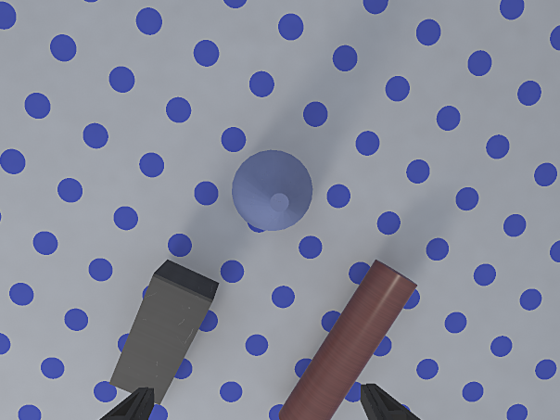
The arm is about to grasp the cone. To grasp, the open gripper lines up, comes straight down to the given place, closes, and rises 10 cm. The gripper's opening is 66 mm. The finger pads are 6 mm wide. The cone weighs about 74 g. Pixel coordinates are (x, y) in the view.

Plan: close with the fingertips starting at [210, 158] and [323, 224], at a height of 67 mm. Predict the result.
It's held firmly, and lifts cleanly.
